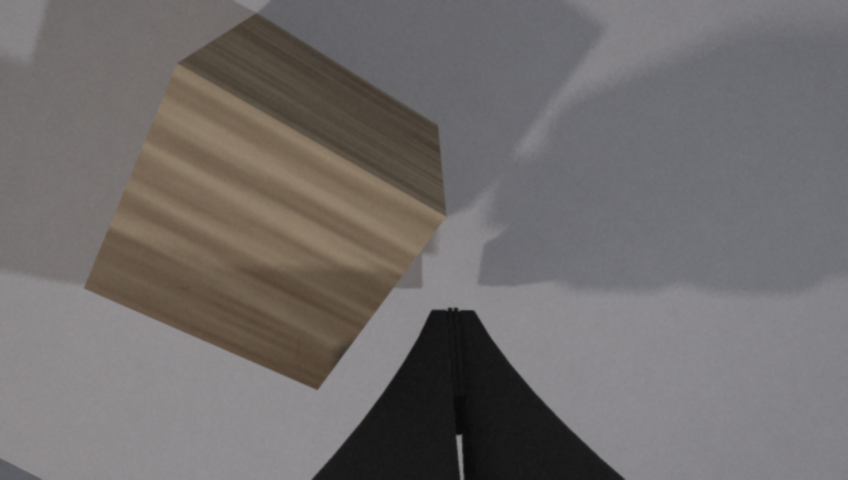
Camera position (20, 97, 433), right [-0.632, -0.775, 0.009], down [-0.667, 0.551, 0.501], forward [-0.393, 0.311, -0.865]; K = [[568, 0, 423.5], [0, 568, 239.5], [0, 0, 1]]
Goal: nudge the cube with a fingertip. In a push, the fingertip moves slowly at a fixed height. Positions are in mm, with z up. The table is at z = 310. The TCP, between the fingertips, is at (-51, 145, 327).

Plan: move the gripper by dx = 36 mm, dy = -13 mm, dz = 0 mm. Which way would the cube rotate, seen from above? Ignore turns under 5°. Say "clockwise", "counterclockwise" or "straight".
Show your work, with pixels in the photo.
The push goes from (451, 326) to (393, 185).
In the photo, it goes mostly up.
The center of mass is at (286, 195). Projected to the push's height, it's at (290, 184).
The push's line passes right of the center of mass.
Pushing up, right of the center of mass, turns it counterclockwise.
Answer: counterclockwise

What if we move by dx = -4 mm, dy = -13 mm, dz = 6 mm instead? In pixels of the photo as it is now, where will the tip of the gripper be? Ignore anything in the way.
(510, 322)

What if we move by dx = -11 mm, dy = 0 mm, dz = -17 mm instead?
(473, 311)

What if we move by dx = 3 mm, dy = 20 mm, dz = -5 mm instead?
(381, 348)

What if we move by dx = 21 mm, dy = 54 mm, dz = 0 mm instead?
(229, 384)
